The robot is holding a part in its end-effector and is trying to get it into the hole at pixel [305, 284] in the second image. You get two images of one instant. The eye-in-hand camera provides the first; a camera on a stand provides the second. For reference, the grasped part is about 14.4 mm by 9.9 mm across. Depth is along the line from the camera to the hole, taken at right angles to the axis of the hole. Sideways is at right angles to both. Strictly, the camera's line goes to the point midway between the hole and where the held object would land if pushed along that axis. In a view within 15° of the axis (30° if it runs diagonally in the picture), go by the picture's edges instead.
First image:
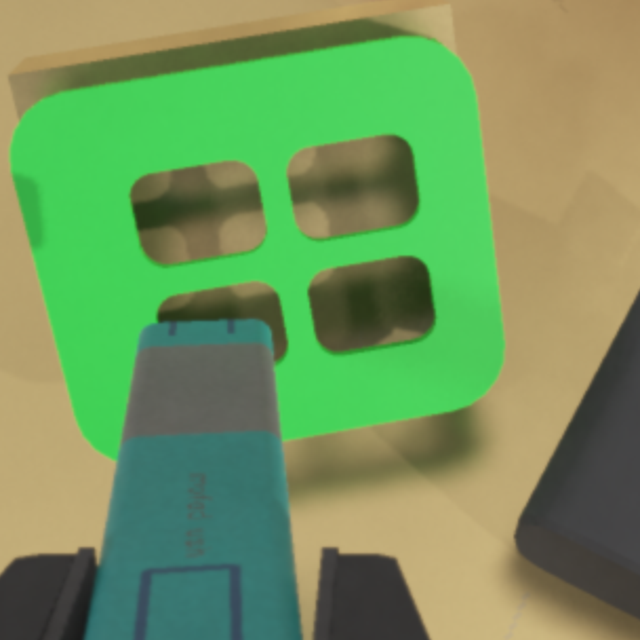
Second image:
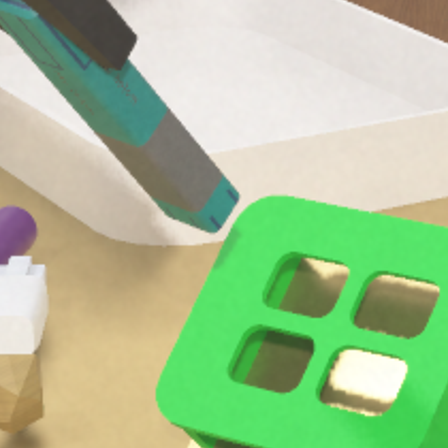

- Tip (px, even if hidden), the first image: (207, 361)
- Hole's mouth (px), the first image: (198, 214)
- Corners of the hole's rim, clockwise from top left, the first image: (123, 177), (253, 155), (271, 250), (144, 272)
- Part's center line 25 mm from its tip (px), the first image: (204, 451)
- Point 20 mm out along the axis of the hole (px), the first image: (196, 253)
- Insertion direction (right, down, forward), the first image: [-0.12, -0.39, 0.91]
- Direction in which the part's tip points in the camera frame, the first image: [-0.12, -0.39, 0.91]
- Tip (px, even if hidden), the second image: (204, 206)
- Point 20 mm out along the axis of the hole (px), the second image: (264, 235)
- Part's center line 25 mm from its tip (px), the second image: (146, 138)
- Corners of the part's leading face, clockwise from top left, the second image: (191, 180), (239, 198), (217, 232), (170, 214)
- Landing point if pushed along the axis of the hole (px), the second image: (293, 312)
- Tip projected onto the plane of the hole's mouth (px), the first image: (210, 259)

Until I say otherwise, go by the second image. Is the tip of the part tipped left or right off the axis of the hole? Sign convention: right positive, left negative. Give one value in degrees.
0

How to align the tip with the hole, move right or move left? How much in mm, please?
5 mm right

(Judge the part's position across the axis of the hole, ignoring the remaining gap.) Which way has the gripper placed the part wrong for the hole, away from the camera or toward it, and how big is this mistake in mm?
Toward the camera, 4 mm.

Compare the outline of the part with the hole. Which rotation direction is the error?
Clockwise
